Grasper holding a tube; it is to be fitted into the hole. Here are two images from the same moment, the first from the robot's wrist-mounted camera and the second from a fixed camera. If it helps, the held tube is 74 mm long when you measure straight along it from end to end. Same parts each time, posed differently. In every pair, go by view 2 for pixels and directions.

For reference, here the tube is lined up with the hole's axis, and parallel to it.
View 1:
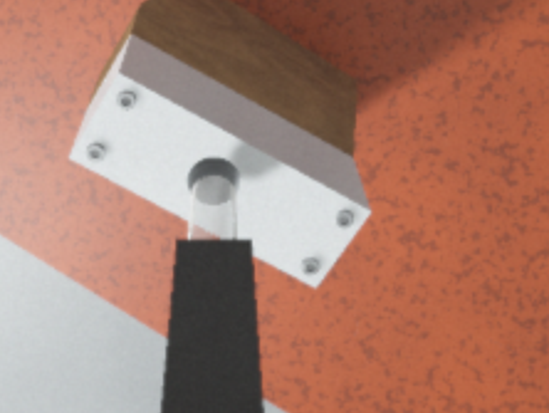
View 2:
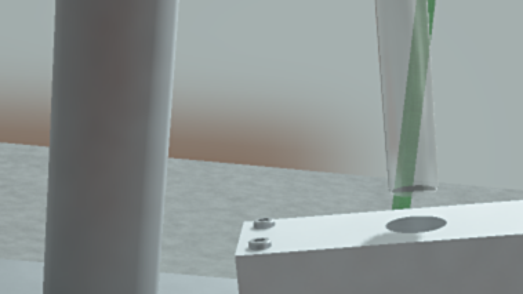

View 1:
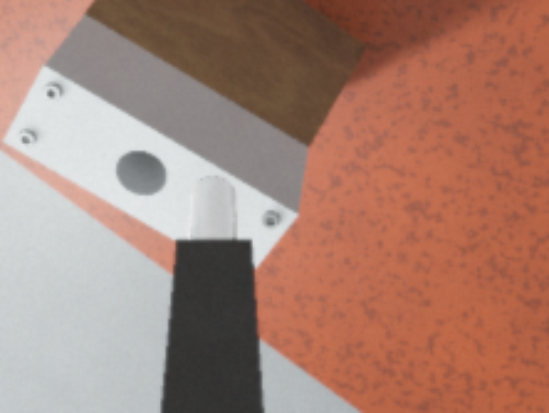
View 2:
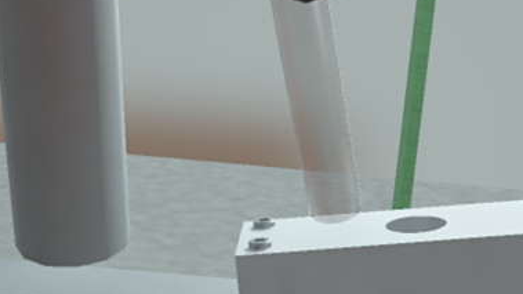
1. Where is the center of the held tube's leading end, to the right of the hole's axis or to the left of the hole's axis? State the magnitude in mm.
left, 19 mm
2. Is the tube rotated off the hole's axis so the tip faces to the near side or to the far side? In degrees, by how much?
far side, 11 degrees

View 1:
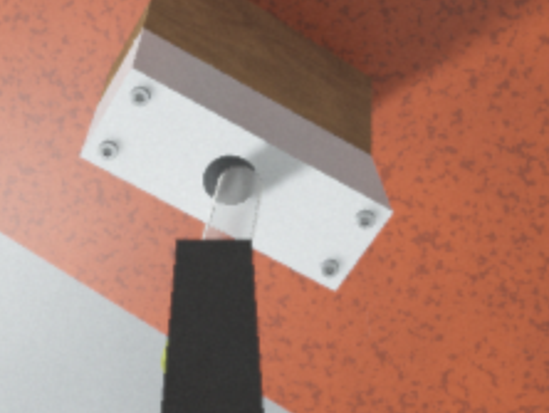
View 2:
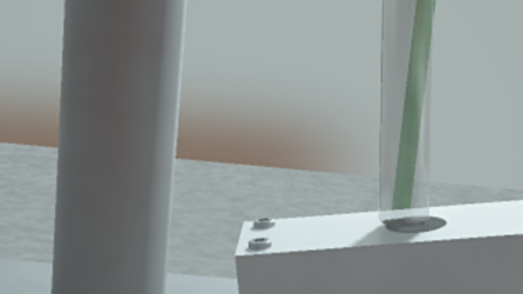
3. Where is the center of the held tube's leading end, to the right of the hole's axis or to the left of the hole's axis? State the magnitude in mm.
left, 3 mm
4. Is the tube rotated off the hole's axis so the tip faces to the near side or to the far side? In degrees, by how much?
near side, 6 degrees

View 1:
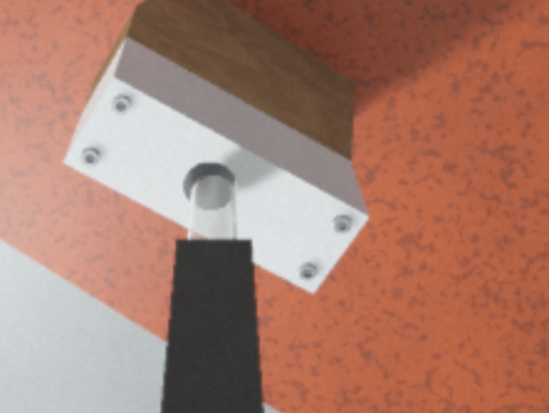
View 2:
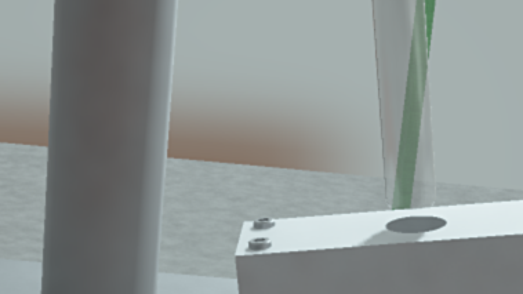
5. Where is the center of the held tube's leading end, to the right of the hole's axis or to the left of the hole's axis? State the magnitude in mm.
left, 1 mm
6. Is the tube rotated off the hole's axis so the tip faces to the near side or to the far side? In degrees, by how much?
0 degrees

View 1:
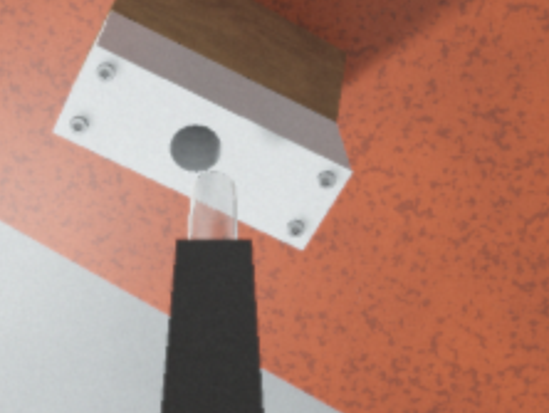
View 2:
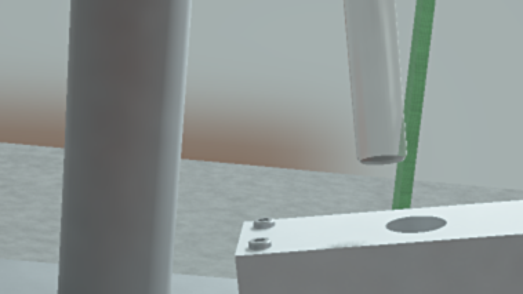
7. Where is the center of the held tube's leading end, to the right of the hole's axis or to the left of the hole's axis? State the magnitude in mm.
left, 7 mm
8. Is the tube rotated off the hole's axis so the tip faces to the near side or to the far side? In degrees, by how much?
near side, 1 degree
